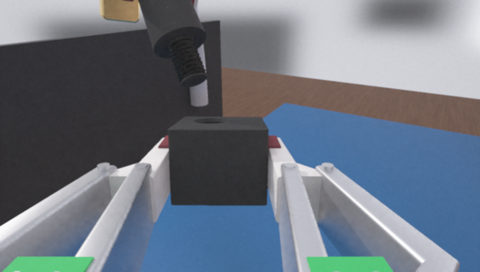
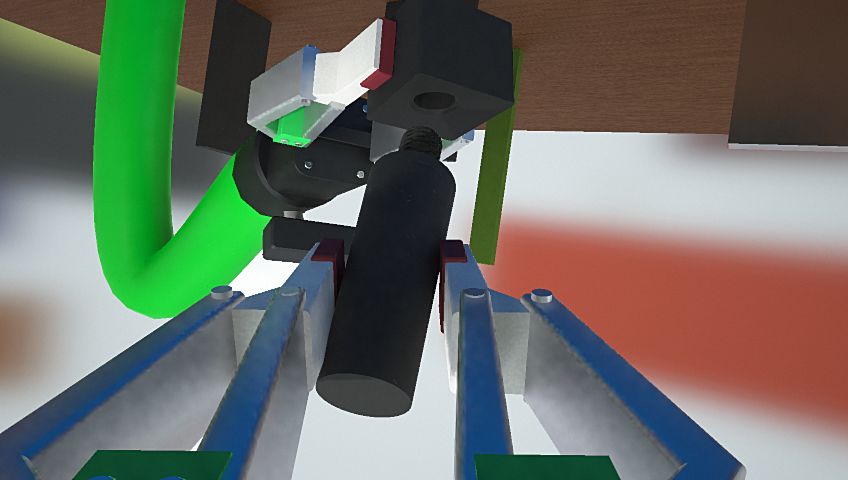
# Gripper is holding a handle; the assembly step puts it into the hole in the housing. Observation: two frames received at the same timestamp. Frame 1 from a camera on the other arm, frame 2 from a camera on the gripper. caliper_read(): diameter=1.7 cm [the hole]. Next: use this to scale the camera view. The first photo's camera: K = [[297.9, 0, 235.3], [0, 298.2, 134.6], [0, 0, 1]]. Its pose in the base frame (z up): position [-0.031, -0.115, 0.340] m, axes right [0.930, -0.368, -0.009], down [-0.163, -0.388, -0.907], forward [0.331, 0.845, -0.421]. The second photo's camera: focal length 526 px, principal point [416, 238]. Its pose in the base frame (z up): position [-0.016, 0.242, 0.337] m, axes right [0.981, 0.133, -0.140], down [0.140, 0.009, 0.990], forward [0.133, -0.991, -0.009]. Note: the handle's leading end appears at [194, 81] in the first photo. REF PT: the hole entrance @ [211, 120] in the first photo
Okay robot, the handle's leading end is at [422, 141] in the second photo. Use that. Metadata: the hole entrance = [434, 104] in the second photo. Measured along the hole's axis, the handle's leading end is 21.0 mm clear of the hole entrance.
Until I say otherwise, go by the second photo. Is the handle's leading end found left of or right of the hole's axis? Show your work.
Leading end at [422, 141], hole at [434, 104]
Gap along the axis ≈ 21.0 mm
Pushed straight in, it lands at [422, 90]
Its miss has a component of 11.9 px left
Scale that way ≈ 2.51 px/mm
Offset = 11.9 / 2.51 = 4.7 mm
So: left
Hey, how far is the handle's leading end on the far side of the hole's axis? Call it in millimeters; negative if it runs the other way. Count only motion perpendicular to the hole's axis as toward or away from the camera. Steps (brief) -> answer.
The second photo: leading end at [422, 141], hole at [434, 104]
The first photo: leading end at [194, 81], hole at [211, 120]
Let g be the gap along the axis, d the offset away from the second photo's camera, and s the offset to the right in the second photo
s ≈ -4.7 mm
In the second photo it looks 13.9 mm out along the axis: 0.89 g + 0.45 d + 0.01 s = 13.9
In the first photo it looks 21.9 mm out along the axis: 0.99 g - 0.13 d + 0.06 s = 21.9
Solving: g = 21.0 mm, d = -10.6 mm
So: -10.6
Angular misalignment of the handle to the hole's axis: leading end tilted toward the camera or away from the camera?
away
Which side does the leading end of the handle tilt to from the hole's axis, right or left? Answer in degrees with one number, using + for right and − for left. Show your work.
Leading end at [422, 141]
50 mm back along its center line: [399, 240]
If it were straight, that would be at [421, 272]
The difference has a component of 19.7 px left
At about 2.95 px/mm, that's 19.7 / 2.95 = 6.7 mm
Its back end leans asin(6.7 / 50) = 8° that way, so its leading end points right
So: 8
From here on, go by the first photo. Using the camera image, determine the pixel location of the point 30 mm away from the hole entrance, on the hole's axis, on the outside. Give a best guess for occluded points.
[211, 64]
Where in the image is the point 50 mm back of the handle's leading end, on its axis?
[165, 4]
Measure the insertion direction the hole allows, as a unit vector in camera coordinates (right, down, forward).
[0.00, 0.98, 0.19]
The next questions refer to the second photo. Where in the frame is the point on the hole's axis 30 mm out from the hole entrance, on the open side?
[434, 173]
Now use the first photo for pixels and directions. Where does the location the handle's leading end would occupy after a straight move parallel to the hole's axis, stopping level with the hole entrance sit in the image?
[195, 118]
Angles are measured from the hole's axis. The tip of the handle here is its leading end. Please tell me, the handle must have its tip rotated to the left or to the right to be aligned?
To the left.
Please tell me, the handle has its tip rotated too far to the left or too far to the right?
Too far to the right.
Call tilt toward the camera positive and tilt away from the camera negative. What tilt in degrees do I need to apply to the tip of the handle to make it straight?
-23°
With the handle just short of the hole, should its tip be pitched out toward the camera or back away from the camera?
Back away from the camera
